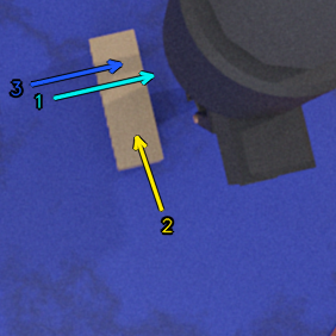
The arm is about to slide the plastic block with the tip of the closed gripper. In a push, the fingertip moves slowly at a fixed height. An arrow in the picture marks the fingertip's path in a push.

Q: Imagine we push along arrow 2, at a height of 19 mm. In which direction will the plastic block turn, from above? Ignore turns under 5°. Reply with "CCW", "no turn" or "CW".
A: no turn
